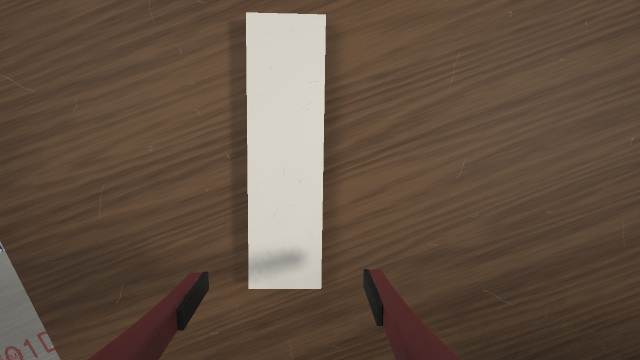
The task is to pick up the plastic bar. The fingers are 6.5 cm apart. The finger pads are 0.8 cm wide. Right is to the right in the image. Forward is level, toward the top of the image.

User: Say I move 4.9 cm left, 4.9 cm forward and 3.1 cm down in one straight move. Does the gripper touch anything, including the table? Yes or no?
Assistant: No

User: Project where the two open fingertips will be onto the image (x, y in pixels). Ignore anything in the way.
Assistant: (117, 157) and (254, 155)

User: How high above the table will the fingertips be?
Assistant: 2.7 cm
